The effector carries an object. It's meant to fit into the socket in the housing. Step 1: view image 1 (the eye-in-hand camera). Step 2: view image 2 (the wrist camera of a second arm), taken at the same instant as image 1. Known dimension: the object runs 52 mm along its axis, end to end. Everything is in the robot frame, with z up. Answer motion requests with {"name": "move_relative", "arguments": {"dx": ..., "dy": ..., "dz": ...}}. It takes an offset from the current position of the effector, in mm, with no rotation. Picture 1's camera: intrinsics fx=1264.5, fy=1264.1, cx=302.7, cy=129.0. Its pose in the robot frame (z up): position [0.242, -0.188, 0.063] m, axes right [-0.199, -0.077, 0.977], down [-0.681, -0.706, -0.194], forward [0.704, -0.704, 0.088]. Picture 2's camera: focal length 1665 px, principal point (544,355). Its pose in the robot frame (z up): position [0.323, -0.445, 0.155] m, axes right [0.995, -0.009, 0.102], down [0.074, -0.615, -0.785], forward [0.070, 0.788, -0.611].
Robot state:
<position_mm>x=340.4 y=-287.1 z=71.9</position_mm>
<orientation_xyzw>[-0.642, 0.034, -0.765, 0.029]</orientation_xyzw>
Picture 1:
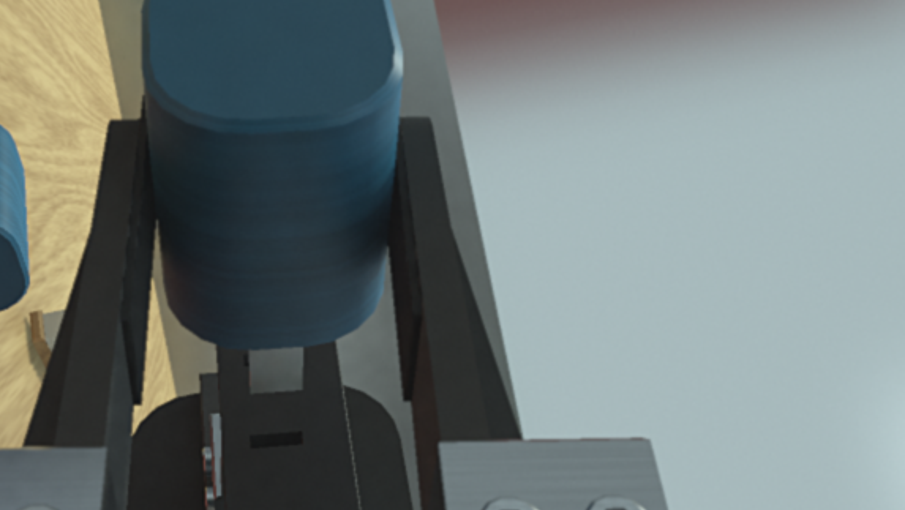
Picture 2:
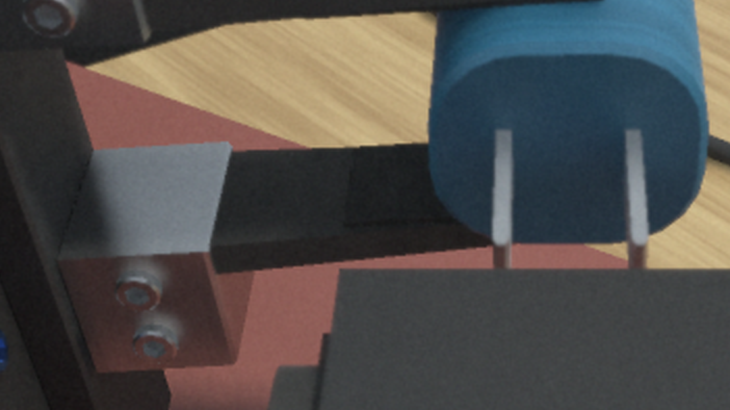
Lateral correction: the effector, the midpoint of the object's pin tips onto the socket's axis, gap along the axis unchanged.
{"name": "move_relative", "arguments": {"dx": -0.1, "dy": 0.0, "dz": 0.0}}
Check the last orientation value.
[-0.642, 0.034, -0.765, 0.029]
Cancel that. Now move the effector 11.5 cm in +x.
{"name": "move_relative", "arguments": {"dx": 115.0, "dy": 0.0, "dz": 0.0}}
